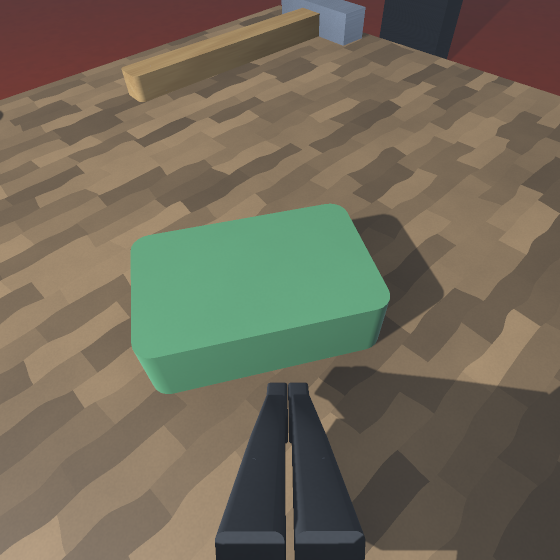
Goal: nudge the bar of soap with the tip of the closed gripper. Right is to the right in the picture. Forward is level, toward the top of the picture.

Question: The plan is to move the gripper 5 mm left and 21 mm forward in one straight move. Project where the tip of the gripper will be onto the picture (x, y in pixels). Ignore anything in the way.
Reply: (273, 338)

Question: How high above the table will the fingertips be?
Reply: 17 mm

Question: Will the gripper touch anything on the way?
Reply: Yes.
